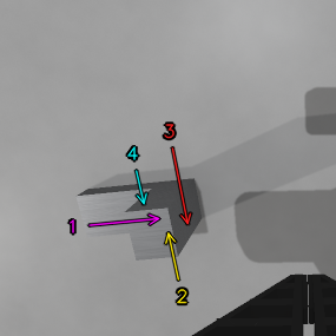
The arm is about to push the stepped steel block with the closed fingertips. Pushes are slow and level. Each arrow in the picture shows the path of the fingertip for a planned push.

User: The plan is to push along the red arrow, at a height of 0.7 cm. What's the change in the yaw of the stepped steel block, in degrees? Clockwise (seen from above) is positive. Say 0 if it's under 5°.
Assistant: 39
